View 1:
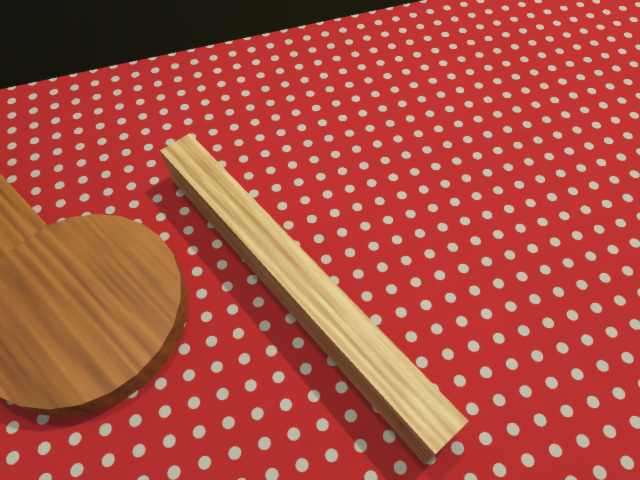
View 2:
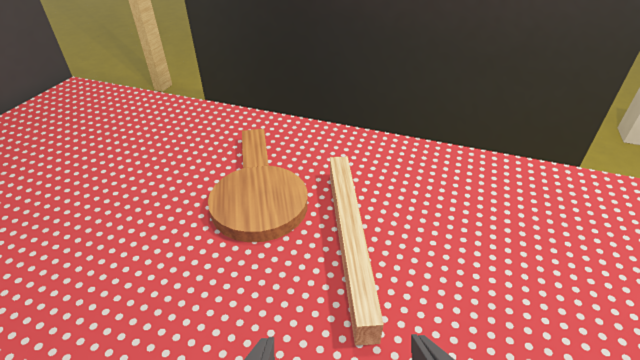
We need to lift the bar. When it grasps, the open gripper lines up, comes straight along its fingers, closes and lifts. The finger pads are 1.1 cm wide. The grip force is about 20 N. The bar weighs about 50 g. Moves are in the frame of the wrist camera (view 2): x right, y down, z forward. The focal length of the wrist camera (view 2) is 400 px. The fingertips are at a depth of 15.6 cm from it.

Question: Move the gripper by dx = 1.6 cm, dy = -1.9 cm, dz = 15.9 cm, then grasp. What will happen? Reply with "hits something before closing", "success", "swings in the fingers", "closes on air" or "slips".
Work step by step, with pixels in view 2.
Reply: Open fingertips: (318, 239) and (385, 238)
Their height above the table: 3.1 cm
Way in: clear.
Between the pads: nothing. They close 0.3 cm to the side of it.
Answer: closes on air

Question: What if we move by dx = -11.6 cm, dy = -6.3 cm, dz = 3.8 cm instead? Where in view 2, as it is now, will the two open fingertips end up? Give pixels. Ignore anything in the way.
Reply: (42, 187) and (153, 185)

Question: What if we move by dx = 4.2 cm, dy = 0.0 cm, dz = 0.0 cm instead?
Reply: (383, 350) and (519, 348)

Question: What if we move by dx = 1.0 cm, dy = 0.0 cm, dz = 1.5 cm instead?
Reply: (301, 335) and (425, 333)
